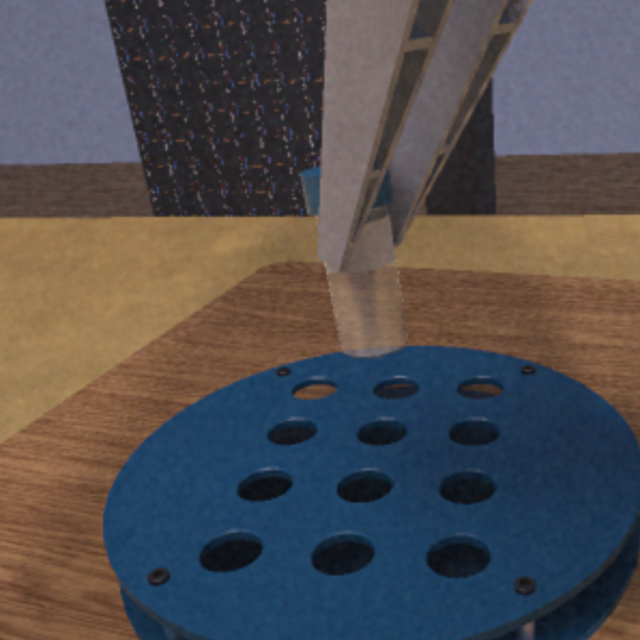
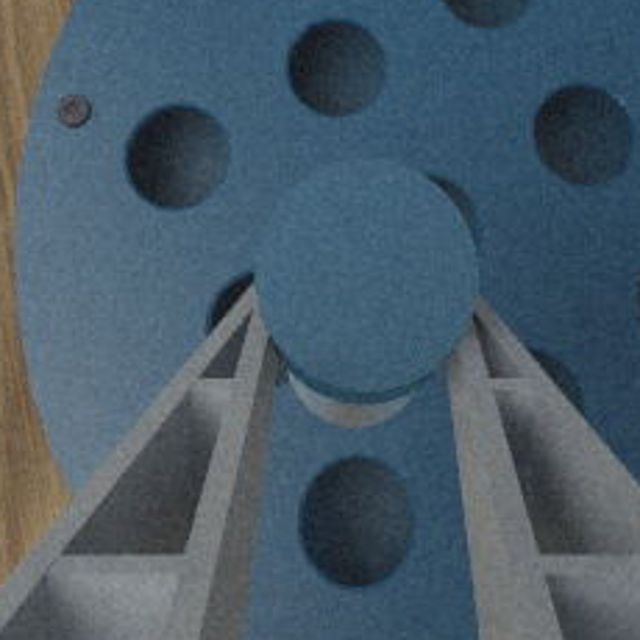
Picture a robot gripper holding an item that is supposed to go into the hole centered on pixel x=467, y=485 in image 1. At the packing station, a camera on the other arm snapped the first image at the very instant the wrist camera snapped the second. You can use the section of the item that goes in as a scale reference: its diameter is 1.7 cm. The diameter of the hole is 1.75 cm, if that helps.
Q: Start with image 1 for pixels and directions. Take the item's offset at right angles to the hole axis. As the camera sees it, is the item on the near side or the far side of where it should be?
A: the near side
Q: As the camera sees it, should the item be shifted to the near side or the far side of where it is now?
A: the far side
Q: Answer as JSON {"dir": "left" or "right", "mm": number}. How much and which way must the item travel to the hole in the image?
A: {"dir": "right", "mm": 22.1}
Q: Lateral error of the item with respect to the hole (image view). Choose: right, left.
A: Left
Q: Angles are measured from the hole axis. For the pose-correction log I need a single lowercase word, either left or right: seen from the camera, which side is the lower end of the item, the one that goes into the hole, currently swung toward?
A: right
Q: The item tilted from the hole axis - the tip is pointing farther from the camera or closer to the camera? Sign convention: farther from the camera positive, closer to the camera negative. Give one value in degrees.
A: -5
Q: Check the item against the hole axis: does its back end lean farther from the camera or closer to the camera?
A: Farther
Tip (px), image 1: [375, 347]
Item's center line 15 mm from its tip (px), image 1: [365, 290]
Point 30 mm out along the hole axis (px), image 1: [462, 399]
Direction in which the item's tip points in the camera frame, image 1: [0.13, 0.92, 0.38]
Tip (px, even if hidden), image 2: [355, 350]
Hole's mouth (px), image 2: [531, 408]
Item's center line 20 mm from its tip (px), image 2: [359, 319]
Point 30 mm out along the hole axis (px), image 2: [557, 406]
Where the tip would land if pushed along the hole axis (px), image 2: [356, 367]
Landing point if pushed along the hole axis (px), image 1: [395, 528]
